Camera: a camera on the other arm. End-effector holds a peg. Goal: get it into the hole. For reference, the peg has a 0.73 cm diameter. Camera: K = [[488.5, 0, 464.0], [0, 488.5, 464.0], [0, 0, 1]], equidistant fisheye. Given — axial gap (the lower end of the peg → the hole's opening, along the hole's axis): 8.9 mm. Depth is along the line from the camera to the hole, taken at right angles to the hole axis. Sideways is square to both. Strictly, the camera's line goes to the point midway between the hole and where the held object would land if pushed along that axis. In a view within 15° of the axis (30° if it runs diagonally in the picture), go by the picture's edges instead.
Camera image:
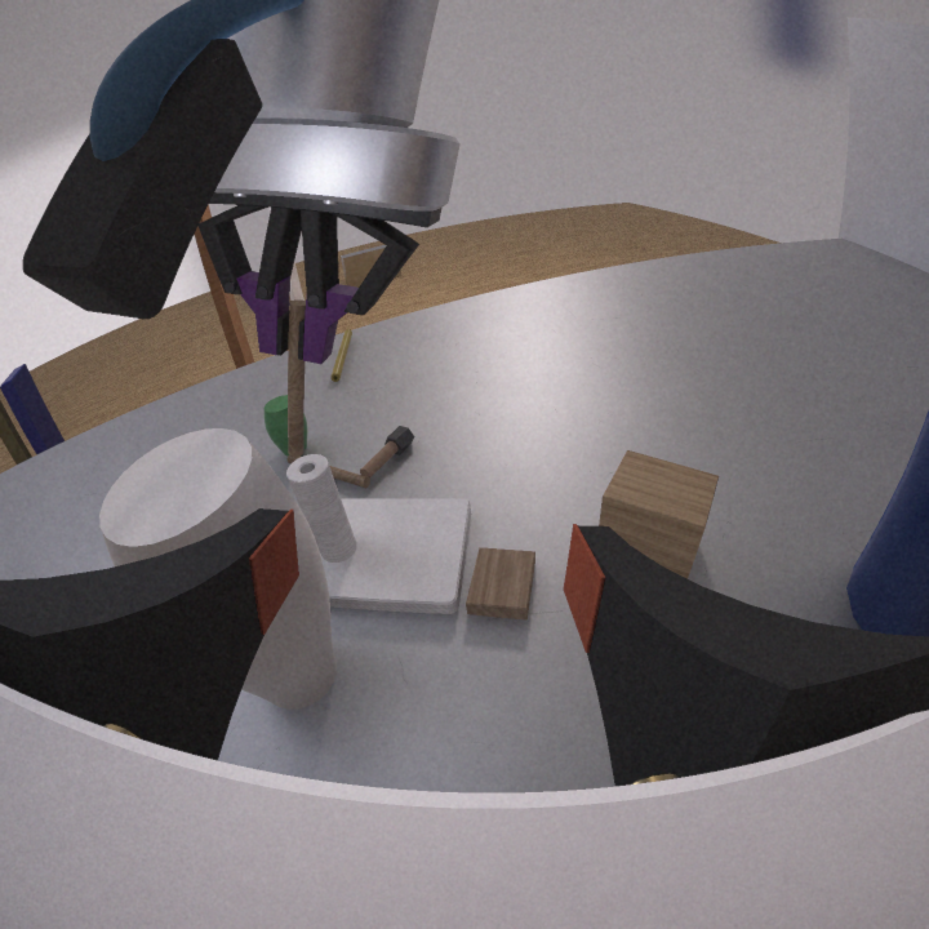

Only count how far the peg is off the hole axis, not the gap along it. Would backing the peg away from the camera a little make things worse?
Yes
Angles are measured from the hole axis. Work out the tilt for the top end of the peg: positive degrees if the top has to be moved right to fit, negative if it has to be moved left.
-16°
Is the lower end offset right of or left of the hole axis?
Left
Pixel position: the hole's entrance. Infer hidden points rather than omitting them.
(306, 467)
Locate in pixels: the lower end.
(296, 452)
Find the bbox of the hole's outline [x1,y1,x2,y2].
[299, 462, 314, 472]
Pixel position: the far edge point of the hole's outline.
(305, 463)
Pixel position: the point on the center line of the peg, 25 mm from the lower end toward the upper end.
(295, 405)
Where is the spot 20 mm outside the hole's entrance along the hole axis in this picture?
(294, 432)
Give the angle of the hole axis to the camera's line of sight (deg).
56
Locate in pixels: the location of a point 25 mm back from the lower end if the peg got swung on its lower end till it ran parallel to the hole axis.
(279, 406)
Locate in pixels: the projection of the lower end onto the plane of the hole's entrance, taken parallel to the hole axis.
(301, 467)
